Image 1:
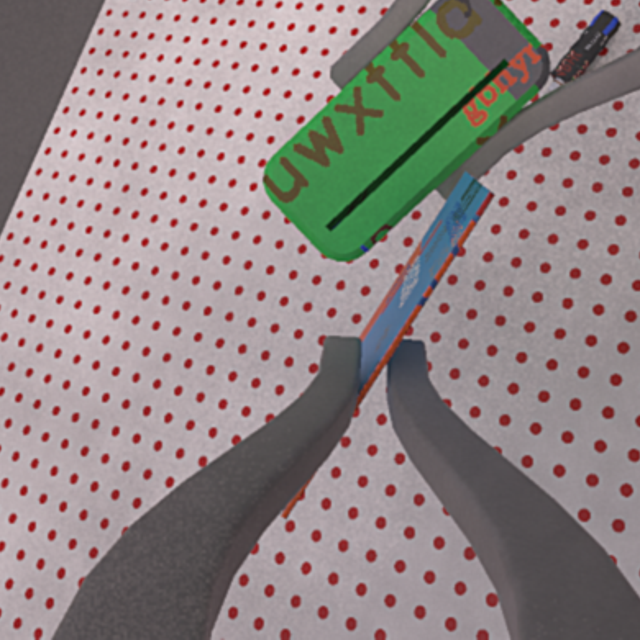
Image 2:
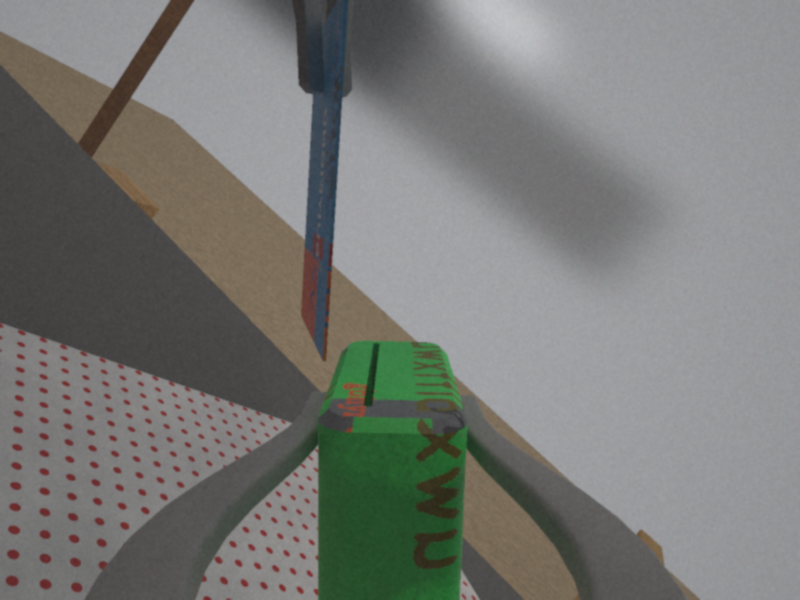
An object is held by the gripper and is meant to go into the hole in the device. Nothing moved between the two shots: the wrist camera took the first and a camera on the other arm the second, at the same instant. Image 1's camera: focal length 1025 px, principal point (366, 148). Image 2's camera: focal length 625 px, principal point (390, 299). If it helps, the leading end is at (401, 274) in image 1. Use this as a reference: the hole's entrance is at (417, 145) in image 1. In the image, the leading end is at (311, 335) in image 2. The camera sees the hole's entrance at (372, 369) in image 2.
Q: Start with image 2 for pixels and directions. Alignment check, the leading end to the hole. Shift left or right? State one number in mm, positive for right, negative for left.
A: 16
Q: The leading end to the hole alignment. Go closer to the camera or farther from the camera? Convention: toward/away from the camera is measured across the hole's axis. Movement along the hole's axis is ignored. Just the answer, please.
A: Closer
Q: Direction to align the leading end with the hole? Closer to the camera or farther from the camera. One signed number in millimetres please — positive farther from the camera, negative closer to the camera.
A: -24
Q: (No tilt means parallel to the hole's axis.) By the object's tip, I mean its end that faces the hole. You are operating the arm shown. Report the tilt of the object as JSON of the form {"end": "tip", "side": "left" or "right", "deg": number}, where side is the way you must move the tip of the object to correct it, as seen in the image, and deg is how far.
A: {"end": "tip", "side": "right", "deg": 3}
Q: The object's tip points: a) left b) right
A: a
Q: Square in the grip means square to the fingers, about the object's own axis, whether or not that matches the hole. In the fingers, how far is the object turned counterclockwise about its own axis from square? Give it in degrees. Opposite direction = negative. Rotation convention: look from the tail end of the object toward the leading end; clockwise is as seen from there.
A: -30
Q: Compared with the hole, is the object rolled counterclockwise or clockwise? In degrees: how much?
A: 14° counterclockwise
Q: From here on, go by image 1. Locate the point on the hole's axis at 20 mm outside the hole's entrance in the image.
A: (420, 150)
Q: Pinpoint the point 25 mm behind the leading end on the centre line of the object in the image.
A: (398, 291)
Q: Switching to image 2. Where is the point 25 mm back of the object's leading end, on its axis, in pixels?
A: (316, 248)
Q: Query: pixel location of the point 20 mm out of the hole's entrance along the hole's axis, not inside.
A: (374, 290)
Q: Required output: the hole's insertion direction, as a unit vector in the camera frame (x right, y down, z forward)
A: [-0.02, 0.99, 0.17]
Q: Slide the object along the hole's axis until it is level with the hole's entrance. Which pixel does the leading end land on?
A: (311, 346)
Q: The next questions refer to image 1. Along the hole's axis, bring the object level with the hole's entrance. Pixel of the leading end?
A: (401, 272)
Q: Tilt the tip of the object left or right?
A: Left
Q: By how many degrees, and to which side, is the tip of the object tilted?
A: 2° to the right
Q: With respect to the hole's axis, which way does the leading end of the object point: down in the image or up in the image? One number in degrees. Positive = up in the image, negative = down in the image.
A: -2
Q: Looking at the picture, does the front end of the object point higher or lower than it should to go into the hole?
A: lower
